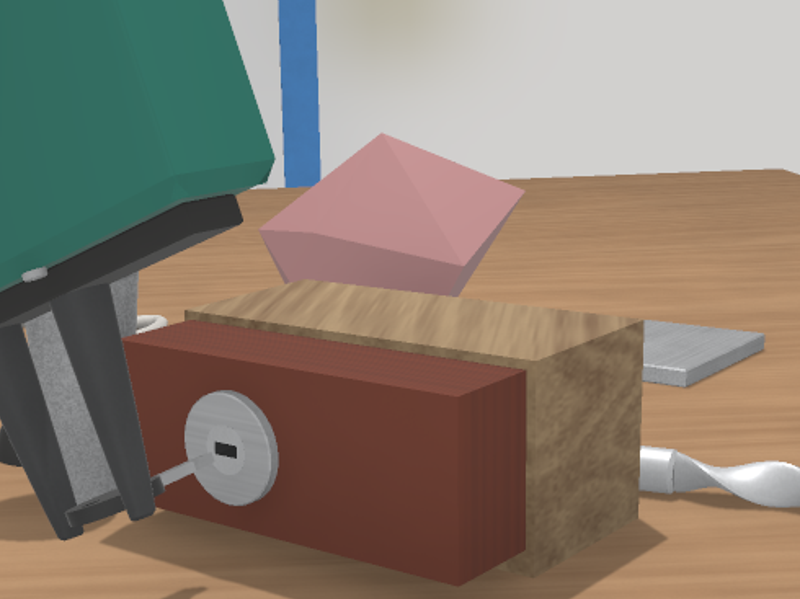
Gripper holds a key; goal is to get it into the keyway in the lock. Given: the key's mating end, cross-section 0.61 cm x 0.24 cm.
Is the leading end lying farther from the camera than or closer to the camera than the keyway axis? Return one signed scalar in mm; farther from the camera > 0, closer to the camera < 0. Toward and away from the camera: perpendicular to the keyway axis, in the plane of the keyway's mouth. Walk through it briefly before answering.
Leading end at [210, 457], keyway at [225, 450]
Gap along the axis ≈ 9.3 mm
Pushed straight in, it lands at [238, 447]
Its miss has a component of 12.5 px closer to the camera
Scale that way ≈ 3.01 px/mm
Offset = 12.5 / 3.01 = 4.2 mm
Answer: -4.2
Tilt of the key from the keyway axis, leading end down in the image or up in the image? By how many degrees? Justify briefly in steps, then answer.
Leading end at [210, 457]
30 mm back along its center line: [115, 501]
If it were straight, that would be at [114, 492]
The difference has a component of 8.5 px down in the image
At about 4.7 px/mm, that's 8.5 / 4.7 = 1.8 mm
Its rear end leans asin(1.8 / 30) = 3° that way, so its leading end points up in the image
Answer: 3° up
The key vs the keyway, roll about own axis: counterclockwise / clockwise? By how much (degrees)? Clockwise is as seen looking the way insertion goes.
22° counterclockwise
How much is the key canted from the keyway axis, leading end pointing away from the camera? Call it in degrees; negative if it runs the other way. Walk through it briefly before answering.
If it were straight, the key would be seen about 47° from end-on
It's seen about 48° from end-on
Its rear end leans 48 - 47 = 1° farther from the camera, so its leading end points closer to the camera
Answer: -1
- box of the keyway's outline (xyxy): [214, 441, 237, 458]
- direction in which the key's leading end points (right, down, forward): [0.64, -0.30, 0.71]
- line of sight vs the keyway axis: 46°
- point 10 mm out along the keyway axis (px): [196, 460]
